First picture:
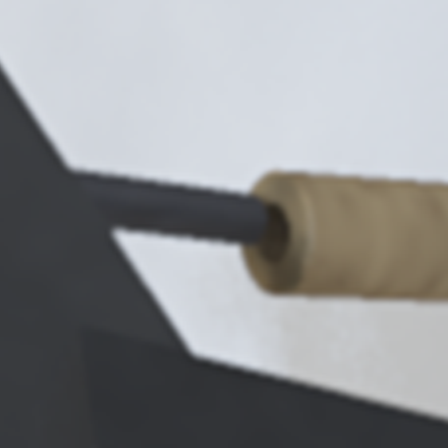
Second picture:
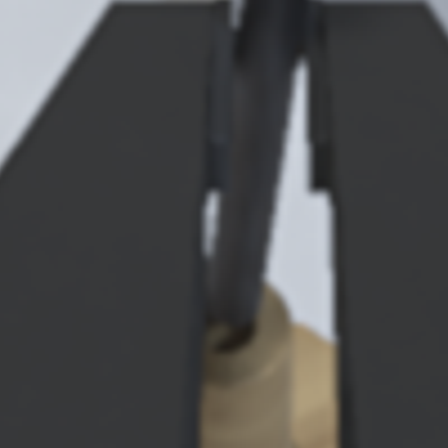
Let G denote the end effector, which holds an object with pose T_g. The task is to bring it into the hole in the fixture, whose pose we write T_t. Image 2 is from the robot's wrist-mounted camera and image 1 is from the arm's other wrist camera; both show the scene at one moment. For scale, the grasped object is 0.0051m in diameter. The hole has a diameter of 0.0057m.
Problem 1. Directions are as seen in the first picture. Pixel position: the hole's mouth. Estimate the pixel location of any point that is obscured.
(272, 232)
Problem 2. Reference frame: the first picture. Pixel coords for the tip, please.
(248, 219)
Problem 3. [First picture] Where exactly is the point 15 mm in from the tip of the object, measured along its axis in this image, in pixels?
(119, 202)
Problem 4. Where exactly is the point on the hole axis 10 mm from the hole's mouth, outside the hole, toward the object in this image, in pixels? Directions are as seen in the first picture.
(183, 227)
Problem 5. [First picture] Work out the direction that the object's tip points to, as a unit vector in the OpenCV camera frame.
[0.87, 0.18, 0.46]
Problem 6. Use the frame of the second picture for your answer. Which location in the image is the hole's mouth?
(225, 324)
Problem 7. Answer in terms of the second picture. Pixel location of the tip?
(233, 300)
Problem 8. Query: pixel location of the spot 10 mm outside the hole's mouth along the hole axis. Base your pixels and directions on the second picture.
(224, 259)
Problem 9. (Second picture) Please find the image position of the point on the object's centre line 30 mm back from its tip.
(262, 92)
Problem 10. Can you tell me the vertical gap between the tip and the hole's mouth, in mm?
2.5 mm
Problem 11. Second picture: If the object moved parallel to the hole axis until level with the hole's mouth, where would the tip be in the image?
(233, 316)
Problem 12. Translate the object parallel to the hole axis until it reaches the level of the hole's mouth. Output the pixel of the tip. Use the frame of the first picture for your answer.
(270, 221)
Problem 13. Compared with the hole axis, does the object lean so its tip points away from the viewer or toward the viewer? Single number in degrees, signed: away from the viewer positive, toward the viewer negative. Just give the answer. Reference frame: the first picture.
4
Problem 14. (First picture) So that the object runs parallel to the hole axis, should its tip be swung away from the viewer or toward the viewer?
Toward
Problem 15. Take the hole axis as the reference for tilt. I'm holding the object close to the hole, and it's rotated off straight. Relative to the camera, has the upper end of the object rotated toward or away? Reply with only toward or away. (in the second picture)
toward
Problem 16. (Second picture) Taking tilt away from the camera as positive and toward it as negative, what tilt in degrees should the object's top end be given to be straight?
+2°
